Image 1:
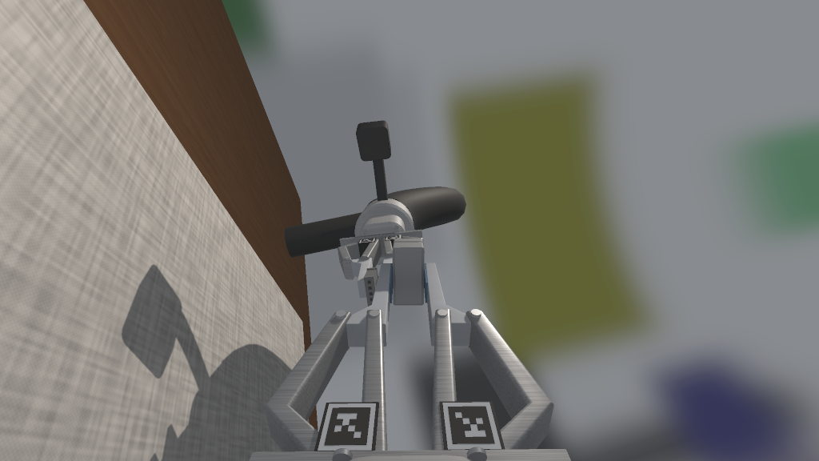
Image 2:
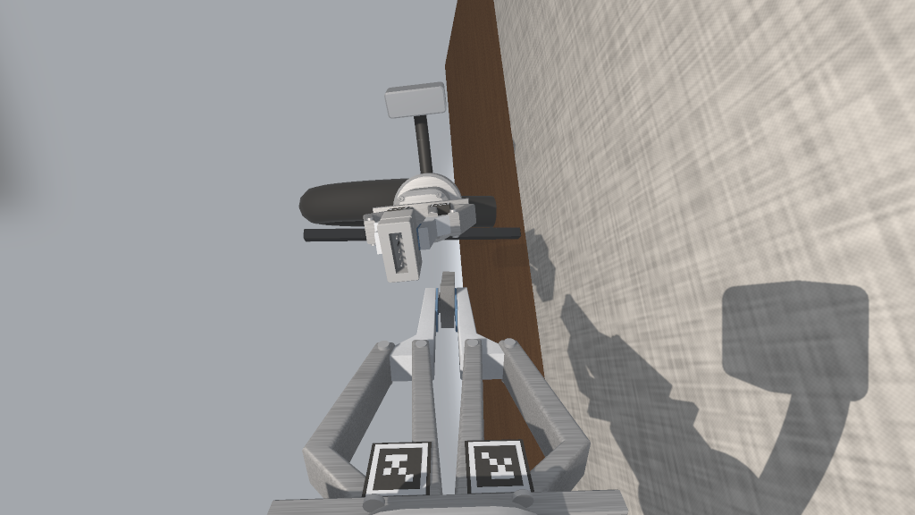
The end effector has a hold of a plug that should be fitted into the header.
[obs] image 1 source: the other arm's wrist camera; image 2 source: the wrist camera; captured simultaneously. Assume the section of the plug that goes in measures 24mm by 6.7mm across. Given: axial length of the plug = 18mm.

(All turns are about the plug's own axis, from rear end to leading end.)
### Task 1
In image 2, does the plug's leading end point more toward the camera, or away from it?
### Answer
away
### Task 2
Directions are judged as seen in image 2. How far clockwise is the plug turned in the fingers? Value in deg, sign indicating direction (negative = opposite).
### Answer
0
